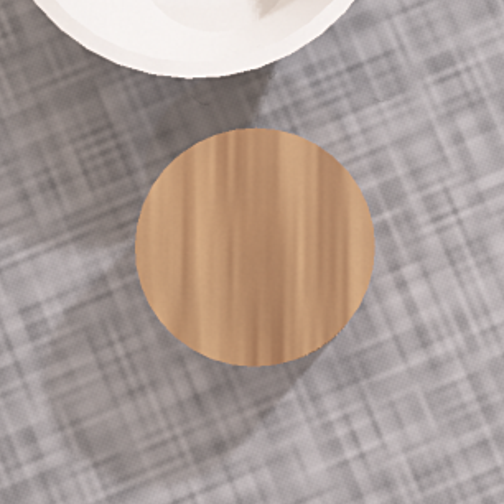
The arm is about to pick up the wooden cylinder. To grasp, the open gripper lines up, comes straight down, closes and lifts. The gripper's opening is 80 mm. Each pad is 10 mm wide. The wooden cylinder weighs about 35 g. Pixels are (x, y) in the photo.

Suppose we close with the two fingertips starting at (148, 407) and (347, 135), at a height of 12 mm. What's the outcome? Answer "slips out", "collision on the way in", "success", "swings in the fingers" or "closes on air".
success
